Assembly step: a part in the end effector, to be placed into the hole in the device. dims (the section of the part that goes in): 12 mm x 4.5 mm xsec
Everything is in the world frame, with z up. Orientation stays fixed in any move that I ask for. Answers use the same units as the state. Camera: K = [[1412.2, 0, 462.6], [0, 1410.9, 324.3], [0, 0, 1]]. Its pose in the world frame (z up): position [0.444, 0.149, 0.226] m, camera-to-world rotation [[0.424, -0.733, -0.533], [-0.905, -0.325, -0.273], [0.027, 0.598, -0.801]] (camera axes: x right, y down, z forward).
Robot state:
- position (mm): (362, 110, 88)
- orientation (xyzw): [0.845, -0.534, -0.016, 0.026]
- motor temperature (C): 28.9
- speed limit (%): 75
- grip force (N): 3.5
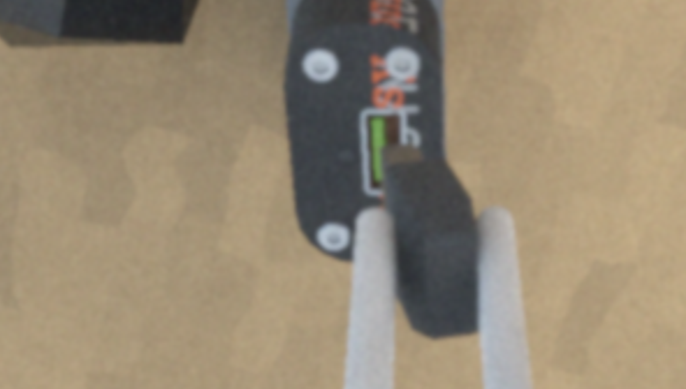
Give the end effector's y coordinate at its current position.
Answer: 110 mm
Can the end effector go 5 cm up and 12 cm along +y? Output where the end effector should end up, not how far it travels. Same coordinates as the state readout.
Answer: (362, 230, 138)
